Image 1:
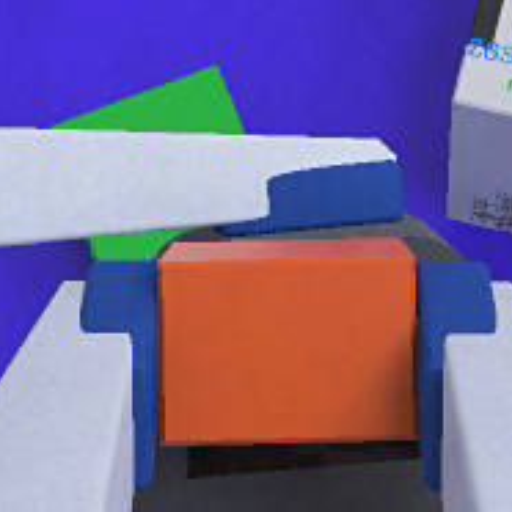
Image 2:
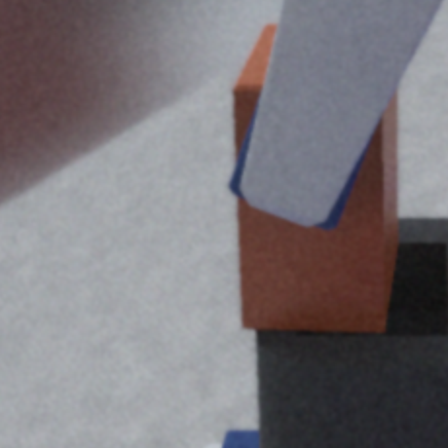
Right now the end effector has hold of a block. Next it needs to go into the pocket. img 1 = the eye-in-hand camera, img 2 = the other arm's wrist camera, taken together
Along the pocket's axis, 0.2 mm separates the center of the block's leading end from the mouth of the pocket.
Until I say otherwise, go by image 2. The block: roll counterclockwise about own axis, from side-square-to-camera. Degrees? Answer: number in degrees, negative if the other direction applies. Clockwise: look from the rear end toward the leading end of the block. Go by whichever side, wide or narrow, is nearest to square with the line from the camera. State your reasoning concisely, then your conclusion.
Across its leading end, its midline runs from (257, 285) to (391, 288)
Square to the camera, that would run from (256, 288) to (391, 285)
So it's rolled about 7° clockwise
So: -7
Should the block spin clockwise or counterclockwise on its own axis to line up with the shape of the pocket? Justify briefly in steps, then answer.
Across its leading end, its midline runs from (257, 285) to (391, 288)
Matched to the pocket, that would run from (256, 287) to (391, 287)
So it's rolled about 3° clockwise
So: Counterclockwise
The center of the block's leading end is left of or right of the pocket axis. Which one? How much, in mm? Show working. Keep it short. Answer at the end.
Leading end at (324, 287), pocket at (375, 286)
Gap along the axis ≈ 0.2 mm
Pushed straight in, it lands at (324, 288)
Its miss has a component of 51.4 px left
Scale that way ≈ 10.48 px/mm
Offset = 51.4 / 10.48 = 4.9 mm
So: Left, 4.9 mm
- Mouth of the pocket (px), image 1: (298, 380)
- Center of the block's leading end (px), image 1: (288, 320)
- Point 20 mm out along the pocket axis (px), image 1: (299, 413)
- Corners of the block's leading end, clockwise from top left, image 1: (173, 242), (399, 237), (403, 398), (176, 403)
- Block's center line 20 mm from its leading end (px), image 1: (288, 345)
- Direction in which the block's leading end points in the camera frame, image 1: [0.00, 0.15, 0.99]
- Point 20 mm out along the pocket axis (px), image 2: (374, 89)
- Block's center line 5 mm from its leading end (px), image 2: (323, 239)
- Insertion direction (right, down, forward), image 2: [0.00, 0.95, 0.33]
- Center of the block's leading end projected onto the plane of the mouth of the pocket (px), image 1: (288, 319)
